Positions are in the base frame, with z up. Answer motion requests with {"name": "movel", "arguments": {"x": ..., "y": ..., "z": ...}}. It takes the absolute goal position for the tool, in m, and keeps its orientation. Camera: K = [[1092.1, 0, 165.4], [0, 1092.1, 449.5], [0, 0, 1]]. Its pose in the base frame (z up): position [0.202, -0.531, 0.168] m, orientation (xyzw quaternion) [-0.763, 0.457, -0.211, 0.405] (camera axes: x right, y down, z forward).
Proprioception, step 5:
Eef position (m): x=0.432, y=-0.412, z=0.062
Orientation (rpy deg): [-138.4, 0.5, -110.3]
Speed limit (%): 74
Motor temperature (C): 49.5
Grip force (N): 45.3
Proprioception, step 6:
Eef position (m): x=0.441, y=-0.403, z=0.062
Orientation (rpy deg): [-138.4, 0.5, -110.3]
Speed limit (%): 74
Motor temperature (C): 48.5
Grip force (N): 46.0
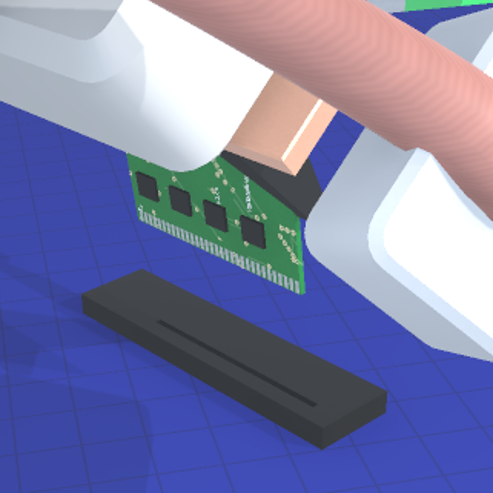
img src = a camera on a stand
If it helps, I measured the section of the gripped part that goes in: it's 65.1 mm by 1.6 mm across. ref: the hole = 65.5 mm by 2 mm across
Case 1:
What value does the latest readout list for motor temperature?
48.5 C
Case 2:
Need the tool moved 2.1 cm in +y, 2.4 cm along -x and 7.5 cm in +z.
{"name": "movel", "arguments": {"x": 0.417, "y": -0.382, "z": 0.137}}
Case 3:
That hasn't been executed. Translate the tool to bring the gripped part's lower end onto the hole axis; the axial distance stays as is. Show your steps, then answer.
Now at x=0.441, y=-0.403, z=0.062
Move by x=-0.002, y=-0.005, z=0.000
x: 0.441 - 0.002 = 0.439
y: -0.403 - 0.005 = -0.408
z: 0.062 + 0.000 = 0.062
=> {"name": "movel", "arguments": {"x": 0.439, "y": -0.408, "z": 0.062}}
